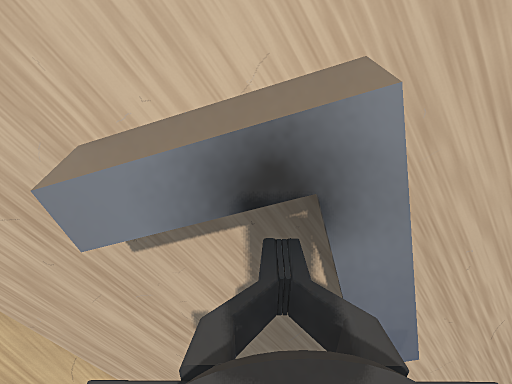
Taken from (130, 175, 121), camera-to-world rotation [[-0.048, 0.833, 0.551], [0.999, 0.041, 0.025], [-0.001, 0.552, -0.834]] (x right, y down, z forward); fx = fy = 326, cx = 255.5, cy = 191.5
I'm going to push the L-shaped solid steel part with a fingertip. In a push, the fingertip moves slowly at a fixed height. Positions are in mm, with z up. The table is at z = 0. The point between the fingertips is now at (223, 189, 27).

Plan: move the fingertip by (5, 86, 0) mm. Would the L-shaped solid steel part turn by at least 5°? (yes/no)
yes

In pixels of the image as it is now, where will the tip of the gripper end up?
(487, 274)

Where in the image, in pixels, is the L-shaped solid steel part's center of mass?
(299, 214)
